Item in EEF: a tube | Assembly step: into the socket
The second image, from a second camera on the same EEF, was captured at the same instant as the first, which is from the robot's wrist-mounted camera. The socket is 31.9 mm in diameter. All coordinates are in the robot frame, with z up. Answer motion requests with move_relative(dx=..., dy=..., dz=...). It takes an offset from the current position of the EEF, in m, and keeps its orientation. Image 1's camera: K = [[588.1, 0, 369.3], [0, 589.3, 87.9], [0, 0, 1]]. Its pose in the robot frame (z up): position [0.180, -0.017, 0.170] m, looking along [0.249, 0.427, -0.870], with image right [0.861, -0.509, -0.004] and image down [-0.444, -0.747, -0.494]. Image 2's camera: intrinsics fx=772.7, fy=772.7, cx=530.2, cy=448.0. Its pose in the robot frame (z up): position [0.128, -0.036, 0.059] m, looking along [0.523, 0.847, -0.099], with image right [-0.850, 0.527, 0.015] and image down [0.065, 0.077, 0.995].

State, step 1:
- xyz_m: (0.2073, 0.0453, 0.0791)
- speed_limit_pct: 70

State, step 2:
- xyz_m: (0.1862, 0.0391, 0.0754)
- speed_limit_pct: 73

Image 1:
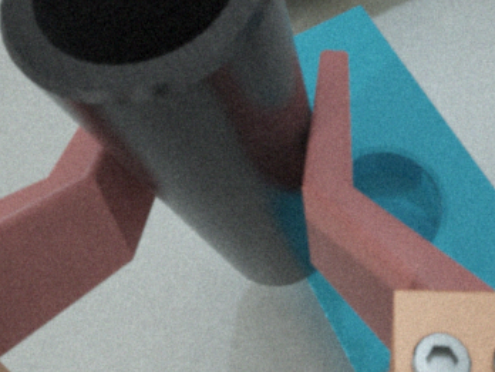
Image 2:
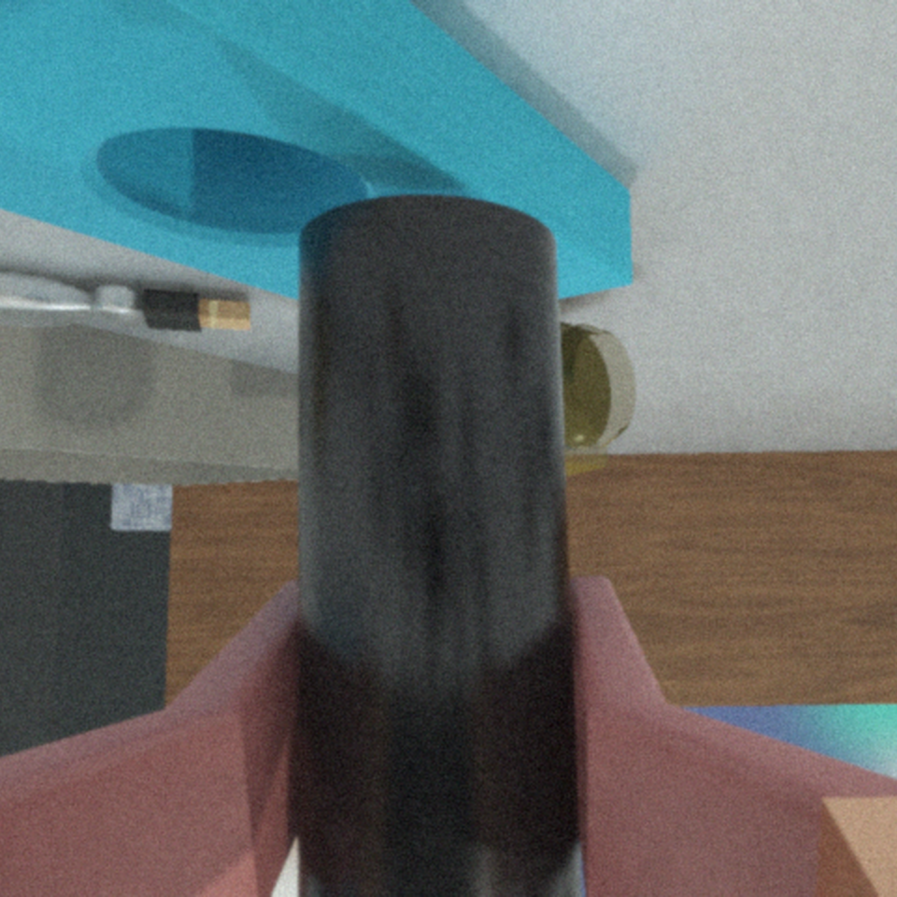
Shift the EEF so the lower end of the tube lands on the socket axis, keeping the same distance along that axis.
move_relative(dx=0.0264, dy=-0.0053, dz=0.0000)
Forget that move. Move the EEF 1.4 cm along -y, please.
move_relative(dx=0.0000, dy=-0.0140, dz=0.0000)
